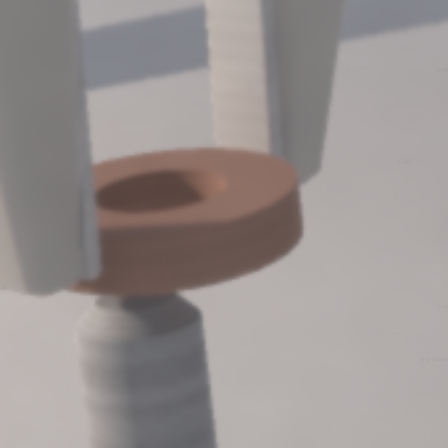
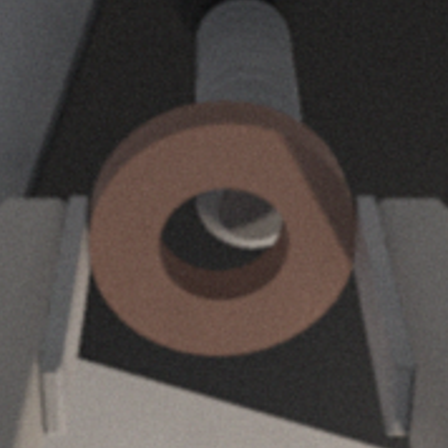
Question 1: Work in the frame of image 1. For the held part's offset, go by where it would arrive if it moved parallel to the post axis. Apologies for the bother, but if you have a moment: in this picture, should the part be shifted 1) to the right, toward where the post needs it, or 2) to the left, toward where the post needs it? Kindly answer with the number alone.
2
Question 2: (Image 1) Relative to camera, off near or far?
Far
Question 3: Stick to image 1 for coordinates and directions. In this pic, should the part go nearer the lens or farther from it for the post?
Nearer
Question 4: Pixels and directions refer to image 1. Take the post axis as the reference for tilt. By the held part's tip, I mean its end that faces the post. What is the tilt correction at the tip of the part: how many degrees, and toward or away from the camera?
4° toward the camera
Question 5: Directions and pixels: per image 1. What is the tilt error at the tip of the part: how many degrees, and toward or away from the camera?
4° away from the camera
